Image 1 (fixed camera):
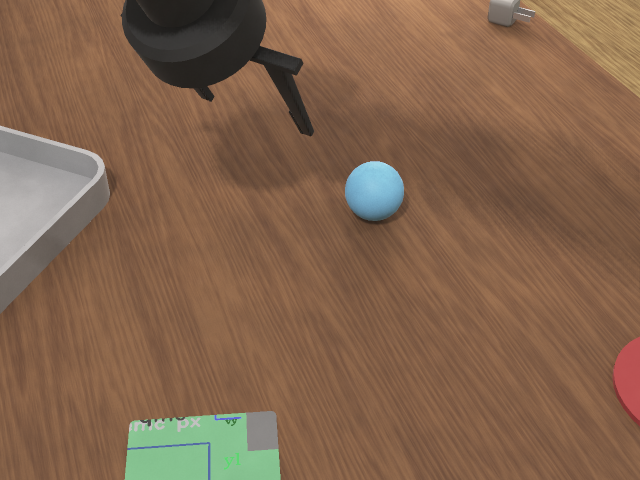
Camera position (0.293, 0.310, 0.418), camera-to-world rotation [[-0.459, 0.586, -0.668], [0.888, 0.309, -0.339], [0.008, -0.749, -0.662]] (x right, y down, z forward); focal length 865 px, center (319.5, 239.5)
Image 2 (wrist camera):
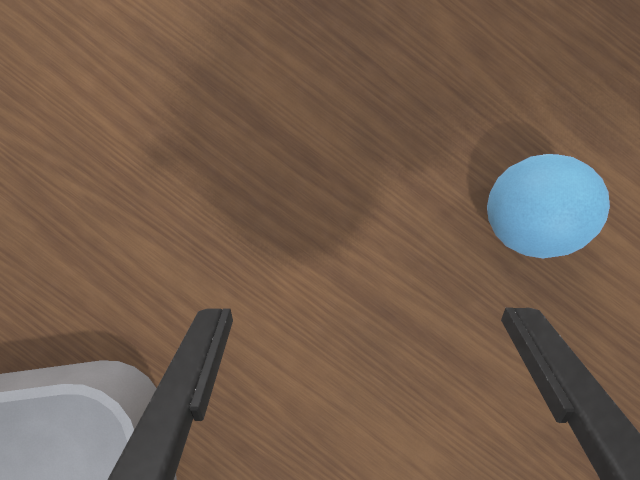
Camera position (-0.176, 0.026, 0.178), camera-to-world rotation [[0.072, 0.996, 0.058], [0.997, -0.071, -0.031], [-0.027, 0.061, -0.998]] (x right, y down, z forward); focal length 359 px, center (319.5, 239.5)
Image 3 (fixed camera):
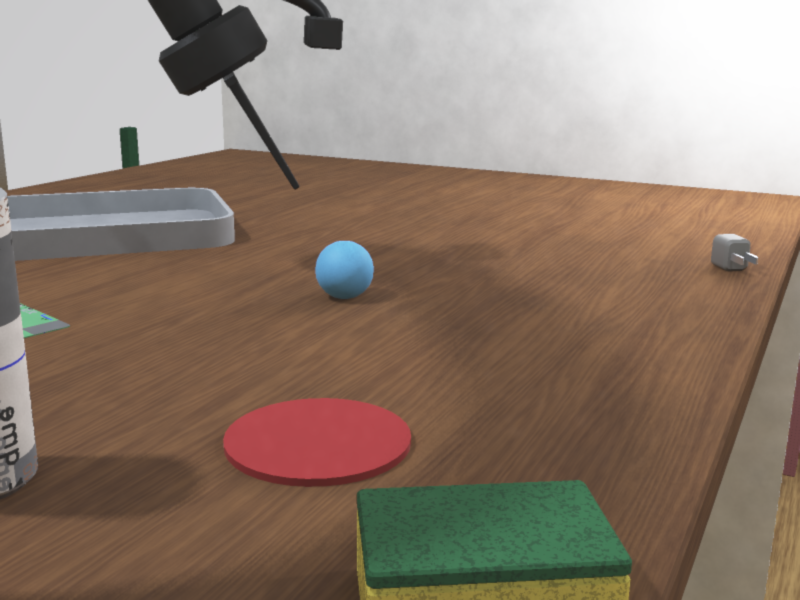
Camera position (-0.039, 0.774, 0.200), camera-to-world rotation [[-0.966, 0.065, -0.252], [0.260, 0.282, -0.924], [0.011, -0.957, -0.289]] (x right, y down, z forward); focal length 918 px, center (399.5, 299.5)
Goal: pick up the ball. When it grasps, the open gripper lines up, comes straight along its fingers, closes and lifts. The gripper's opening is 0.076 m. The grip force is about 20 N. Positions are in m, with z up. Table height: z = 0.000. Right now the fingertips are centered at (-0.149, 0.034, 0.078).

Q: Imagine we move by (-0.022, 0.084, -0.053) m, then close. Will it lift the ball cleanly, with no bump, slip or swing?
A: Yes.
